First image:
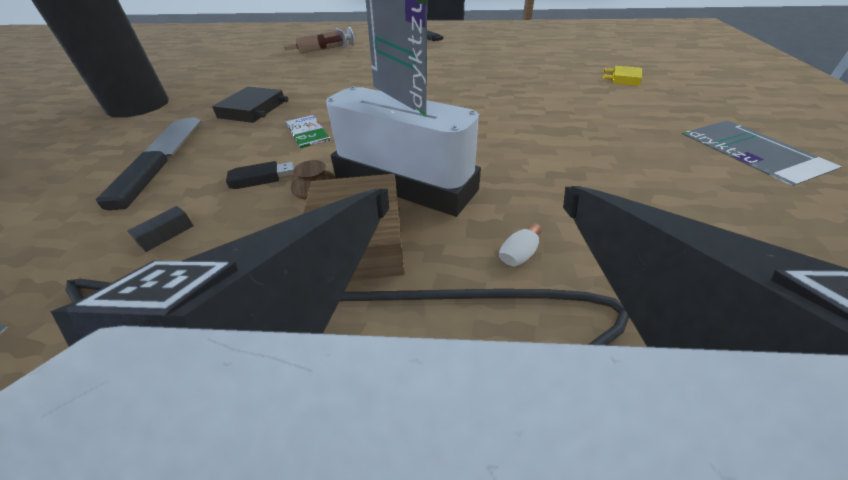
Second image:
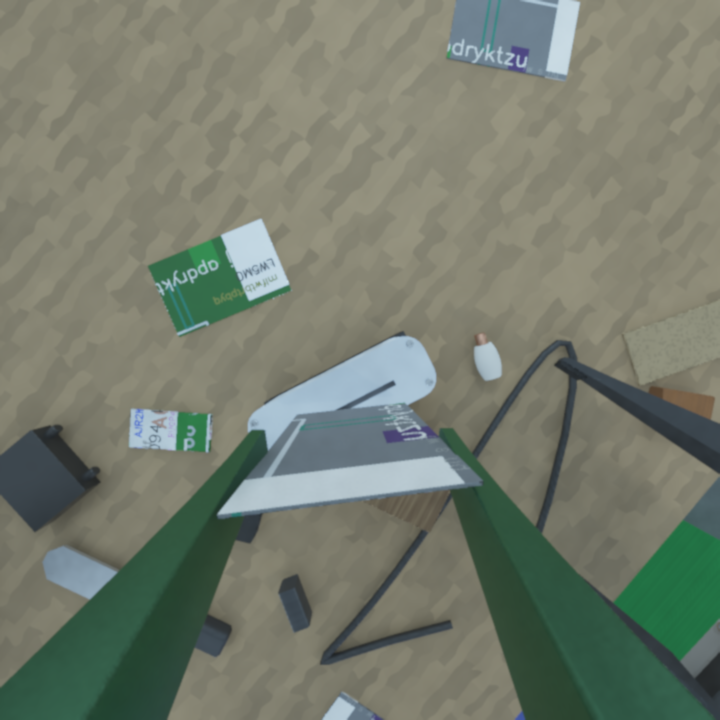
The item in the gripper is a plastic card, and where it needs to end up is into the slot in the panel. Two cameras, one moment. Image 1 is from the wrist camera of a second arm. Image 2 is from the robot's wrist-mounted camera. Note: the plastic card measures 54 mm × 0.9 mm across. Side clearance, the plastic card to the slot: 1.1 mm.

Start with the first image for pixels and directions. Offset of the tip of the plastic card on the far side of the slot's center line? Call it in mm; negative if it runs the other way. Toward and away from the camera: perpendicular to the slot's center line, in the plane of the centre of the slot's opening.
-2.0
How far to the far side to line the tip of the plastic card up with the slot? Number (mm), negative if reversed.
2.0
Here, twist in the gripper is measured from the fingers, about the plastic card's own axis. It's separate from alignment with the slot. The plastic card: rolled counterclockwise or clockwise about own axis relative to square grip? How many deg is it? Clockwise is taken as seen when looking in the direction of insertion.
counterclockwise, 5 degrees
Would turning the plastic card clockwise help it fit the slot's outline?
No.
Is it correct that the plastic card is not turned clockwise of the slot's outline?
No
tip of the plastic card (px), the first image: [398, 100]
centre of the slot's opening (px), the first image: [396, 109]
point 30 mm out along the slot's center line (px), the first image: [392, 56]
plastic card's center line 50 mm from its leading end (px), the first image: [393, 2]
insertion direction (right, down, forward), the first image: [0.03, 0.73, 0.68]
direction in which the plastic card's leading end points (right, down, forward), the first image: [0.00, 0.72, 0.69]
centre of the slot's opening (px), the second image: [347, 407]
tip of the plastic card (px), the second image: [351, 409]
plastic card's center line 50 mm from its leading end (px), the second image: [352, 441]
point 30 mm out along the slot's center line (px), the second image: [343, 423]
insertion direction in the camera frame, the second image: [-0.02, -0.03, 1.00]
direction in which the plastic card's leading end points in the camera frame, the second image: [-0.05, -0.01, 1.00]
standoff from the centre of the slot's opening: 6.0 mm
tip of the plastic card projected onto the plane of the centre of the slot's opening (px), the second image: [351, 406]
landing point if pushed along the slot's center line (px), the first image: [399, 110]
